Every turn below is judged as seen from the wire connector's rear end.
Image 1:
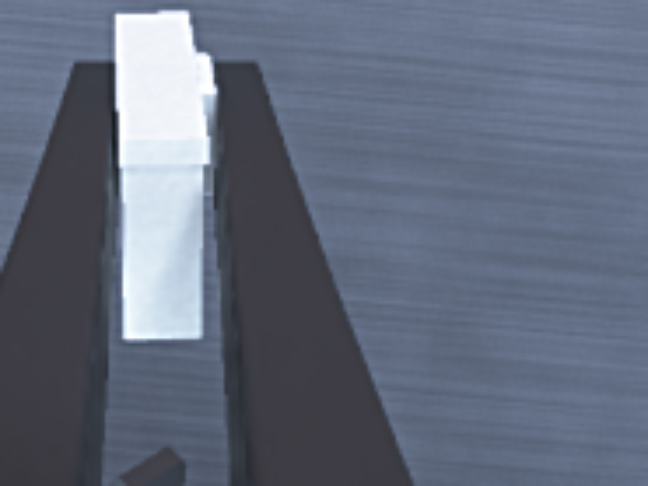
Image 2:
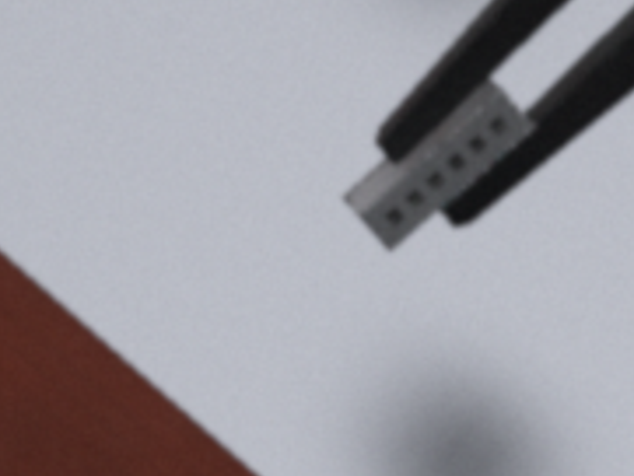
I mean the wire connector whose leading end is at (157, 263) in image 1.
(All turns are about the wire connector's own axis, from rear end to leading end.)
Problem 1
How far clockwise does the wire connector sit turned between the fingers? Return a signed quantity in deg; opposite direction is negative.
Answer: -3

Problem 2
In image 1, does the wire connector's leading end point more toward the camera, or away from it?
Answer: away
